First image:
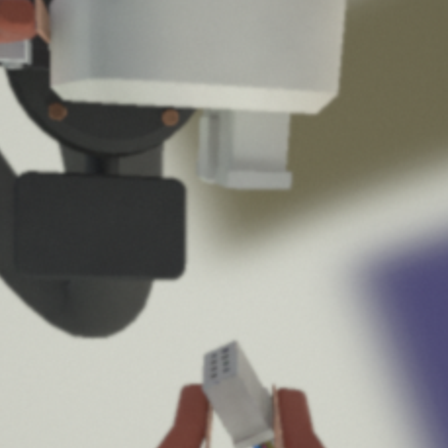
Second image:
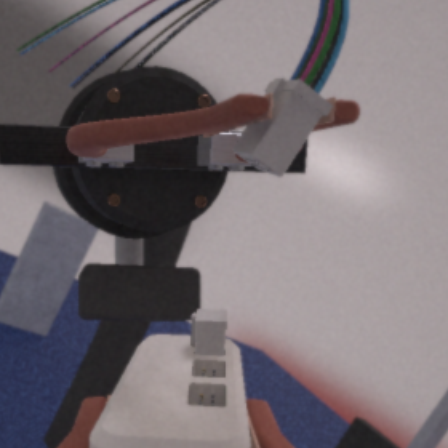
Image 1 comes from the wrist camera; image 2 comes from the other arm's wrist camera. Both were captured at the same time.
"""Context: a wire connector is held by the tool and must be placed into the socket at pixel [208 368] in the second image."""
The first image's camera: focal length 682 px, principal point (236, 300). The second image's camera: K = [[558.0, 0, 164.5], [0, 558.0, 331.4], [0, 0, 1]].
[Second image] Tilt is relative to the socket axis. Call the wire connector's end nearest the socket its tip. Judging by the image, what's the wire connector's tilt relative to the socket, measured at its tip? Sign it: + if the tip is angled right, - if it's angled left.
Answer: -31°
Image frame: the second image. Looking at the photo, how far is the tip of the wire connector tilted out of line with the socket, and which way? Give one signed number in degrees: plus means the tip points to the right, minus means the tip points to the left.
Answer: -31°
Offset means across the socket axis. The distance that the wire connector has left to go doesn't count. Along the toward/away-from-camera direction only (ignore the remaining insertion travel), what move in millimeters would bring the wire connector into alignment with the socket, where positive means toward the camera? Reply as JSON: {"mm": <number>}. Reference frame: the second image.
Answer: {"mm": -11.1}
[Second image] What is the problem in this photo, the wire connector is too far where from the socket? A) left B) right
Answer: B
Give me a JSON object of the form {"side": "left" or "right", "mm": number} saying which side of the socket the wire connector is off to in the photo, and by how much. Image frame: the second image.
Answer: {"side": "right", "mm": 7.8}
